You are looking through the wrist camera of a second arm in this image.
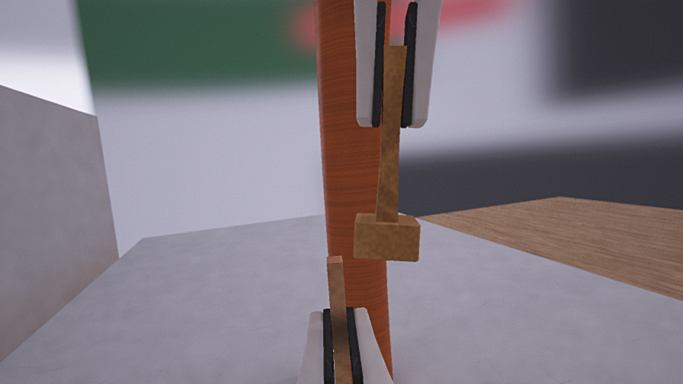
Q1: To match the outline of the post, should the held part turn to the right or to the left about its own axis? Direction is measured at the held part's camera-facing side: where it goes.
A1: right
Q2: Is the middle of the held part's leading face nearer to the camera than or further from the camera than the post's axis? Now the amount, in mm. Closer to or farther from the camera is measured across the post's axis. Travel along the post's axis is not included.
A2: nearer, 9 mm
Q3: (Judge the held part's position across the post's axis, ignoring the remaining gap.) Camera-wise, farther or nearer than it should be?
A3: Nearer
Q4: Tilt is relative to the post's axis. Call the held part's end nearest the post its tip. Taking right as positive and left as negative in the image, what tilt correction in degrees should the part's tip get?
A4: 6°
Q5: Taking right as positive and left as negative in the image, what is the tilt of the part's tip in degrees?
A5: -6°
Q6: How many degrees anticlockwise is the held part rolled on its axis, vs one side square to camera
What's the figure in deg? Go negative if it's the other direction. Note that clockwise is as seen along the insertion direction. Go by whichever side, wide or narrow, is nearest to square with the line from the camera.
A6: 3
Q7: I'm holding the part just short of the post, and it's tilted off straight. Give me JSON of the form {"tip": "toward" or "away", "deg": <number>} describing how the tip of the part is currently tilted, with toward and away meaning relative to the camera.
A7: {"tip": "toward", "deg": 2}
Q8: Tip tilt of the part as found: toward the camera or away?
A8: As found, the tip is tilted 2° toward the camera.
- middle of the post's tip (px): [334, 259]
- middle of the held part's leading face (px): [384, 251]
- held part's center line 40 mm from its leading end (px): [392, 91]
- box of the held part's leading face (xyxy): [352, 242, 419, 262]
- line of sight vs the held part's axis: 77 degrees
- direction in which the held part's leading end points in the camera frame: [-0.04, 1.00, 0.09]
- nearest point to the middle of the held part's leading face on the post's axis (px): [333, 245]
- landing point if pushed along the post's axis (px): [385, 266]
